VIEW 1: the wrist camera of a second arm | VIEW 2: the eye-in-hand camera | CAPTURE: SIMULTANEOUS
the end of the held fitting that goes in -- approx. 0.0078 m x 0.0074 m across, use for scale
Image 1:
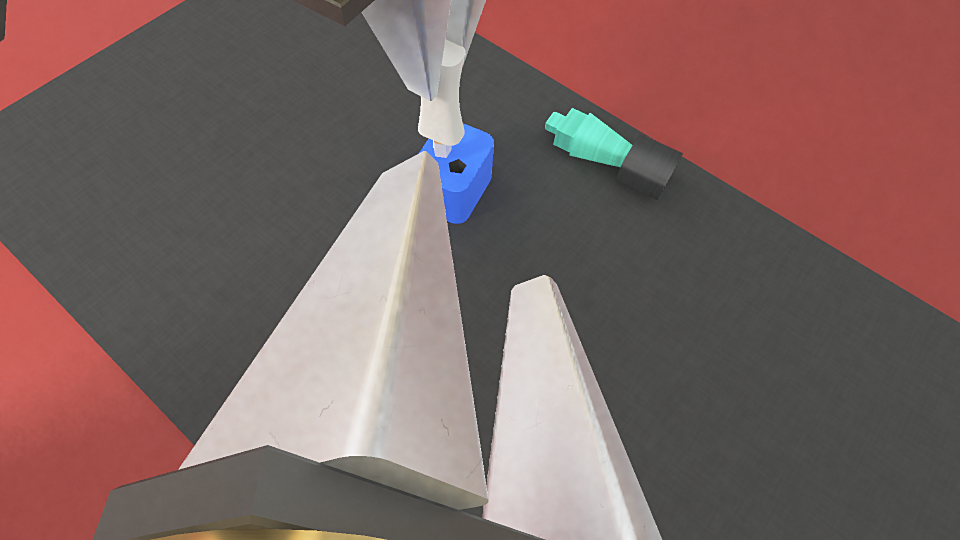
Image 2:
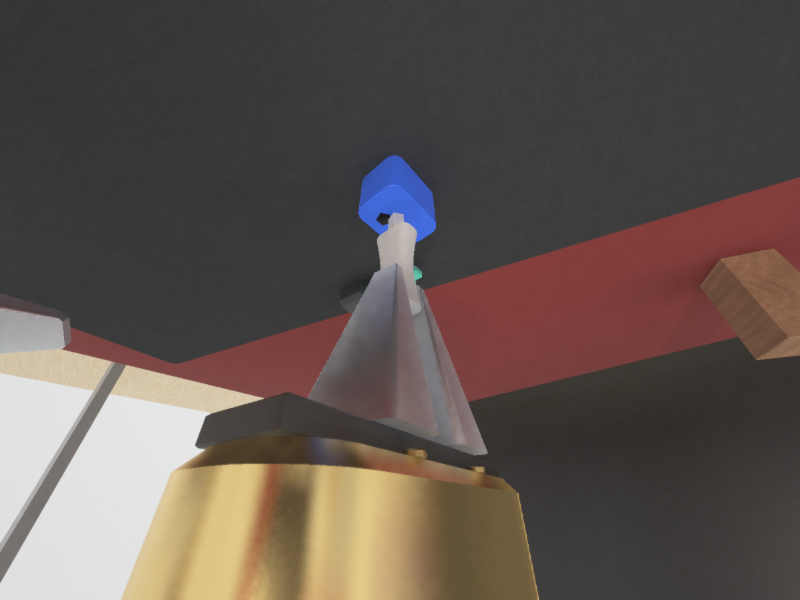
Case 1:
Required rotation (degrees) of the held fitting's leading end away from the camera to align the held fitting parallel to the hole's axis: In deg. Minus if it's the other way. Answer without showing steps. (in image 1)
0.4
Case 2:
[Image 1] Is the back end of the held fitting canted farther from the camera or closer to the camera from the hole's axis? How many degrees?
Farther, 0.4 deg
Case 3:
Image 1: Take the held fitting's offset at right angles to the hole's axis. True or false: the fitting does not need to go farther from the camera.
True
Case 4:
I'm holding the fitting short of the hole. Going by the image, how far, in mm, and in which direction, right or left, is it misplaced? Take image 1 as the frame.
6 mm, left
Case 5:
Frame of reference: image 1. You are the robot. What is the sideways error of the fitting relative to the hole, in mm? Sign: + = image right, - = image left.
-6 mm
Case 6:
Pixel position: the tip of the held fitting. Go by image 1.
[442, 151]
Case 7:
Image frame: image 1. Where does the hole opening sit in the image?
[457, 166]
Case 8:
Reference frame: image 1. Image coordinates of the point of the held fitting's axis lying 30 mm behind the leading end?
[439, 100]
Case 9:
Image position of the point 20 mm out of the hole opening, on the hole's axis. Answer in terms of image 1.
[456, 135]
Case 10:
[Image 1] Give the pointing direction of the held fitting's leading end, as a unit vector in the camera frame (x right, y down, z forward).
[-0.03, 0.47, 0.88]
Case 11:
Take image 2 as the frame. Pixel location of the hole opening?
[384, 219]
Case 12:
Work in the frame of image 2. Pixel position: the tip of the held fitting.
[396, 218]
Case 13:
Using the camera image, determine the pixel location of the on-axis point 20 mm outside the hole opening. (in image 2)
[382, 247]
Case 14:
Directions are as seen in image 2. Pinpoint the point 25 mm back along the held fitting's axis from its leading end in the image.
[396, 256]
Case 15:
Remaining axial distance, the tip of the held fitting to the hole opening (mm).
5 mm
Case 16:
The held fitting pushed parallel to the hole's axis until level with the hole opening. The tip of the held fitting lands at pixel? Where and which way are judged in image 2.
[396, 212]
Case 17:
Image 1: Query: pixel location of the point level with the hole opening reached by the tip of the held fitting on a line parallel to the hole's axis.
[442, 158]
